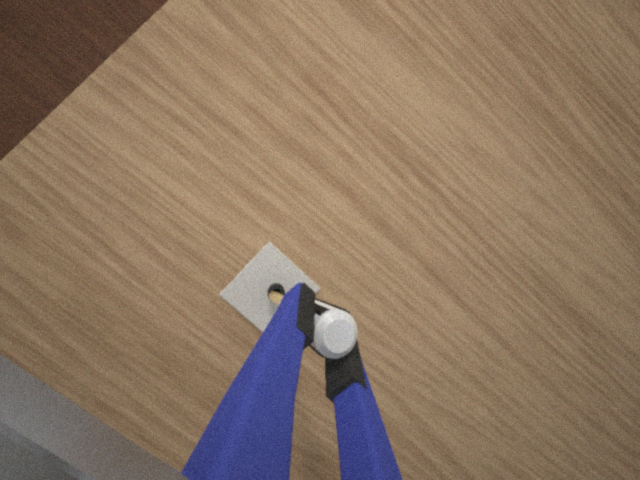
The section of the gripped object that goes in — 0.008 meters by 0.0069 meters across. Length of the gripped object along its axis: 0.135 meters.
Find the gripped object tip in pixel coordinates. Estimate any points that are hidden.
(272, 295)
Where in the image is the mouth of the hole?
(276, 293)
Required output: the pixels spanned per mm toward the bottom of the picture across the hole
1.2
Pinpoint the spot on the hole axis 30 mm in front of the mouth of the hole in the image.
(277, 300)
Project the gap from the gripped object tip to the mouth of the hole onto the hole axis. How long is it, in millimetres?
Hard to tell when looking along the axis: probably 0 to 8 mm. A look from the side would help.
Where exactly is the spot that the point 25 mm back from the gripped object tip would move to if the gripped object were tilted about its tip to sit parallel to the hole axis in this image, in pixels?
(273, 301)
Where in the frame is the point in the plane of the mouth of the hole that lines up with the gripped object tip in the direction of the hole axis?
(272, 295)
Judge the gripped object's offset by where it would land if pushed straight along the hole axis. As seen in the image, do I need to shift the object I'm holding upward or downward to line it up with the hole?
upward
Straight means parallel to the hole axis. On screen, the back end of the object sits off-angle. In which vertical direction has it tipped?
Up
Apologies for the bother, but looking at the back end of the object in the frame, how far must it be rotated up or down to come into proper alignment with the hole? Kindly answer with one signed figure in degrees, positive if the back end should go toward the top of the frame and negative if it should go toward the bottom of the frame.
-3.2°
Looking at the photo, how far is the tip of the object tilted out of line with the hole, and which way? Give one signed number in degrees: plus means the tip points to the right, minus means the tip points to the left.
-10.4°
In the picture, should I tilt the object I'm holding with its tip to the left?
No
